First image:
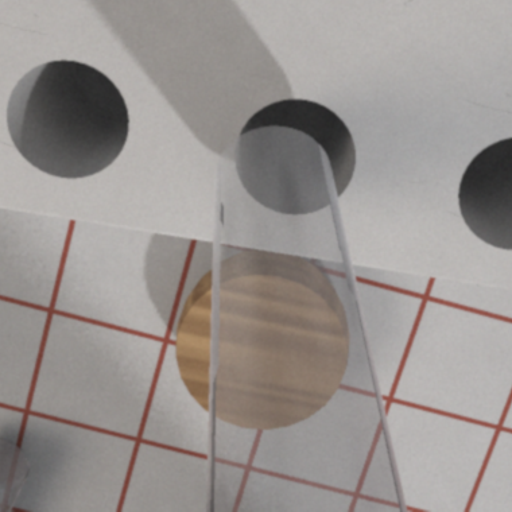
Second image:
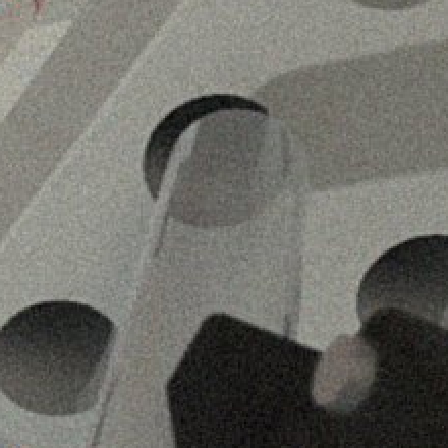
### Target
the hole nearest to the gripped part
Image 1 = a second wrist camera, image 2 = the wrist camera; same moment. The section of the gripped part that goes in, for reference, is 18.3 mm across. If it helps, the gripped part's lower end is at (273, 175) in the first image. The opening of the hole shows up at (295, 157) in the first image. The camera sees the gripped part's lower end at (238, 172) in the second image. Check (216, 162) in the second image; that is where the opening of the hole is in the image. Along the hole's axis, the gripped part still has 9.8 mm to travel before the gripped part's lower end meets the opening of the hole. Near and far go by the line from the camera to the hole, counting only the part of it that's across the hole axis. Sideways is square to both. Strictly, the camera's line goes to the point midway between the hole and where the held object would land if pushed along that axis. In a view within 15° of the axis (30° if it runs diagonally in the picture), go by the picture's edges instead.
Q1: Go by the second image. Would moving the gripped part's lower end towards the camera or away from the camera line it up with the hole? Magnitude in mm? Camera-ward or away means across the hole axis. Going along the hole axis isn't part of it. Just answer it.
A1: 2.3 mm away
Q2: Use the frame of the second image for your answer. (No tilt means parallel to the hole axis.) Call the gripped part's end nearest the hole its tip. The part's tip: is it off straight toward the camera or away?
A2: Away, by 5°.
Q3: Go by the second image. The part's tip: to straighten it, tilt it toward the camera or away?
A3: Toward, by 5°.
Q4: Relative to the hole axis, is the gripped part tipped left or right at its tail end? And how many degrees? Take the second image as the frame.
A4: 12 degrees left
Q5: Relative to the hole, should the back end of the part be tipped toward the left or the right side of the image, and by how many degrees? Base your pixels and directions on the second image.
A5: Toward the right side, 12 degrees
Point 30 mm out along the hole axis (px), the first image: (291, 223)
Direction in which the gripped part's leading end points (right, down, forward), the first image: [-0.09, -0.42, 0.90]
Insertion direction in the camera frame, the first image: [0.00, -0.24, 0.97]
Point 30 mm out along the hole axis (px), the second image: (249, 265)
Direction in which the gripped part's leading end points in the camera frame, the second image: [0.21, -0.45, 0.87]
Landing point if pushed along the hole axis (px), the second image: (228, 142)
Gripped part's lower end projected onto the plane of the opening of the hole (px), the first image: (275, 157)
